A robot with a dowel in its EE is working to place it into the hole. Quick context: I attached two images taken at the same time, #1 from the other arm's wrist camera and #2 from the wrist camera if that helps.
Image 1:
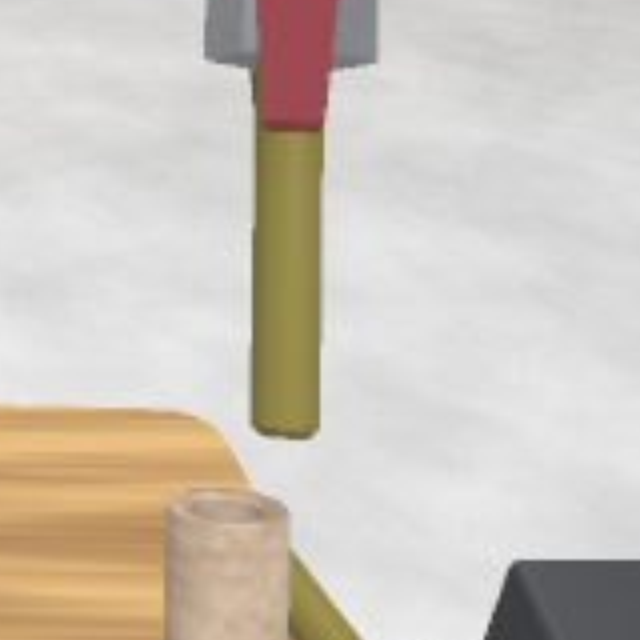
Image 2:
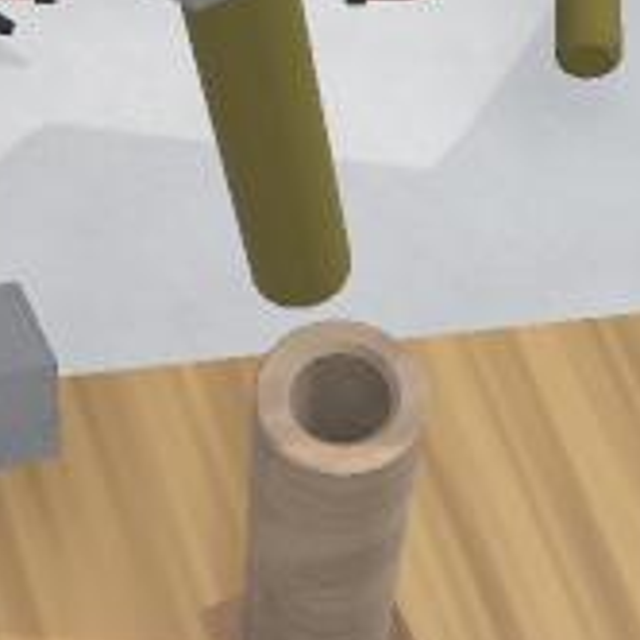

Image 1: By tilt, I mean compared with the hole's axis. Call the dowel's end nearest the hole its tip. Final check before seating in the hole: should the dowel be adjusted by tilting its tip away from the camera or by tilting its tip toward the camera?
It should be adjusted by tilting its tip 9° away from the camera.
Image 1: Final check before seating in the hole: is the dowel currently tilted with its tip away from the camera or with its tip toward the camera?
It is tilted with its tip 9° toward the camera.
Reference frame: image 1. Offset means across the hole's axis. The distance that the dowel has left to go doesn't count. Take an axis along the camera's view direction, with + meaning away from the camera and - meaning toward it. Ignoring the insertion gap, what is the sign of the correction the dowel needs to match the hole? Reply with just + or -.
-
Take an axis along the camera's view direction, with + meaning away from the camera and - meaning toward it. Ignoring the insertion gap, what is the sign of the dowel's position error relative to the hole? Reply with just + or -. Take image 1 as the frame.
+
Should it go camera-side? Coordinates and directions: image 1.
Yes.
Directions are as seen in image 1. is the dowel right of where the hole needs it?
yes
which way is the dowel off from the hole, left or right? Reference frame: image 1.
right
